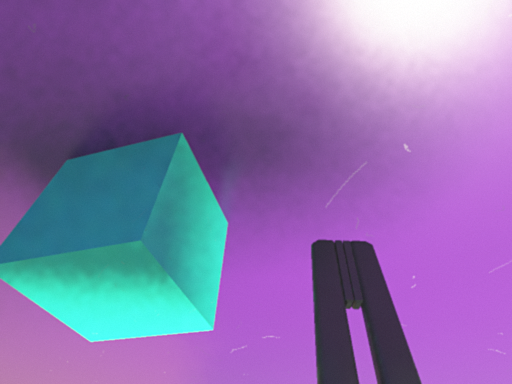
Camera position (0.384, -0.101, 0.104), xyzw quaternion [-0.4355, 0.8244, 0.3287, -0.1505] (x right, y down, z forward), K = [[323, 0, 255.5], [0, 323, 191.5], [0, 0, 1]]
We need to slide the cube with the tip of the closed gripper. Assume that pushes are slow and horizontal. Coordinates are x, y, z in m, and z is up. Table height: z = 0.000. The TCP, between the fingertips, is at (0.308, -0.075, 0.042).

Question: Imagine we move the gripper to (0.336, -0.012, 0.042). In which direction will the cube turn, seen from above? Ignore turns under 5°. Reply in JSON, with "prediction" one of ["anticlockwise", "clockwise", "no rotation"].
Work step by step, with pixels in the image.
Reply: The push goes from (340, 243) to (129, 263).
In the image, it goes mostly left.
The center of mass is at (135, 239). Projected to the push's height, it's at (121, 274).
The push's line passes above the center of mass.
Pushing left, above the center of mass, turns it counterclockwise.
Answer: {"prediction": "anticlockwise"}
